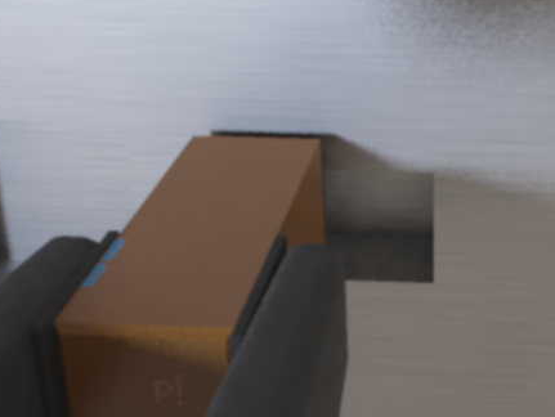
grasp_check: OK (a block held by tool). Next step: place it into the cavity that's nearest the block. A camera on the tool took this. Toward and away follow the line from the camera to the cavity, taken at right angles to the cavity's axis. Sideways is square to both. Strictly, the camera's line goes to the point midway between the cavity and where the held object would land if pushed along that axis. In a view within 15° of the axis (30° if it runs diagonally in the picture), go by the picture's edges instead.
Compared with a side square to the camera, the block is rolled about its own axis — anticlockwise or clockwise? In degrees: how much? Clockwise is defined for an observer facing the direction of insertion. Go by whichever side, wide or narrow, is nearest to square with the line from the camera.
Anticlockwise, 27°
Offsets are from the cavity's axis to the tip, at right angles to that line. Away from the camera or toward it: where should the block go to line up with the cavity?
Away from it
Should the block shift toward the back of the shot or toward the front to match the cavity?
Toward the back
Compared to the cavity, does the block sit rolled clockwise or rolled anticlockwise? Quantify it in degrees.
0°
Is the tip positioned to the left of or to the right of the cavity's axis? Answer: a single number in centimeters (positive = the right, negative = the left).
-1.60
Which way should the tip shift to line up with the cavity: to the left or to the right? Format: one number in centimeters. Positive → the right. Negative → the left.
1.60
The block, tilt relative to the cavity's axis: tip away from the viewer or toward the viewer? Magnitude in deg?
0°
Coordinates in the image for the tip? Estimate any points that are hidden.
(261, 191)
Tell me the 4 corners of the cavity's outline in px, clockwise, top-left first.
(306, 168), (433, 172), (433, 283), (311, 279)
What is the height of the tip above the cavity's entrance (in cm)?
0.25 cm
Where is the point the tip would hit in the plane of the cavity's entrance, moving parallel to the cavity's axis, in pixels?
(266, 183)
